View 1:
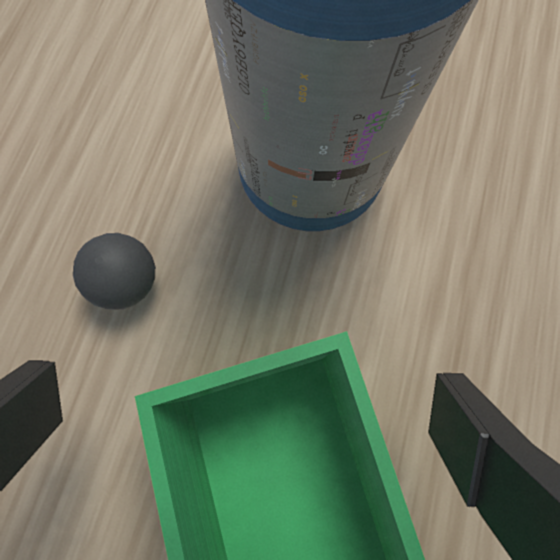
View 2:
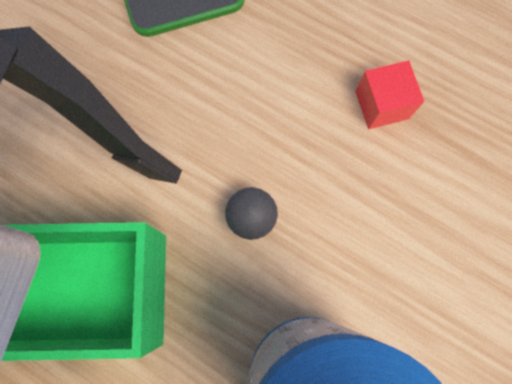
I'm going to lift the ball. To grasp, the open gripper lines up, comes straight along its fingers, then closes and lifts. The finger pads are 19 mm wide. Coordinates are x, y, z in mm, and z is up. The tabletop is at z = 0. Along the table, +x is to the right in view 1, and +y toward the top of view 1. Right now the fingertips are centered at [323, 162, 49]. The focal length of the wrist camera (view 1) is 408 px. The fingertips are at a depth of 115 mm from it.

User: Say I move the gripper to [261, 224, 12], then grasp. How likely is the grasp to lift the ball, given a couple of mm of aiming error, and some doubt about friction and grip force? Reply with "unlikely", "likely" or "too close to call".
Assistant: too close to call
